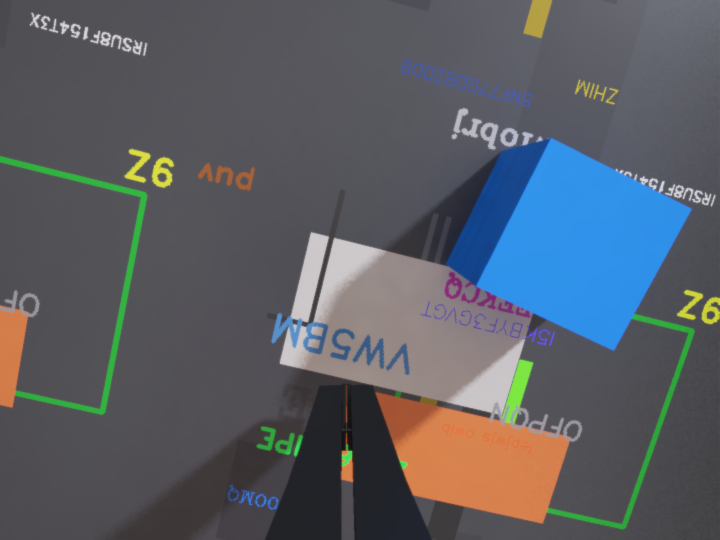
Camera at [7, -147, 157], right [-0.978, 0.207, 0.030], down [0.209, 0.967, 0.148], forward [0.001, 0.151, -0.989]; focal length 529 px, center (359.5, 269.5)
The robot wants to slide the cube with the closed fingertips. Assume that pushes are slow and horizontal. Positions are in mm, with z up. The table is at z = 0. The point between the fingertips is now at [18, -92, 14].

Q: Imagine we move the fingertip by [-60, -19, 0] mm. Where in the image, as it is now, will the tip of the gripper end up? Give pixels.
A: [544, 281]

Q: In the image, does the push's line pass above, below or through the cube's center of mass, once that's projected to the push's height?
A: Below it

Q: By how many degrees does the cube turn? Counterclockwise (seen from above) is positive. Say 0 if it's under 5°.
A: 26
